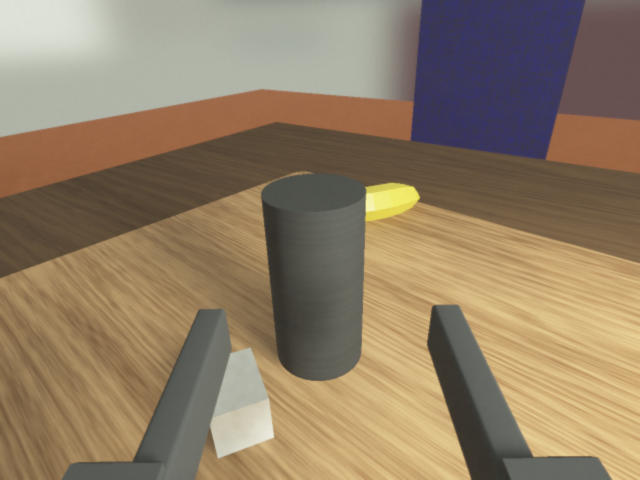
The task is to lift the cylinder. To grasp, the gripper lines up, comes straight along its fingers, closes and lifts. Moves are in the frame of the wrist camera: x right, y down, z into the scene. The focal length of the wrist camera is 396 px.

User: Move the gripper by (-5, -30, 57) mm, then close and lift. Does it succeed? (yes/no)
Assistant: yes
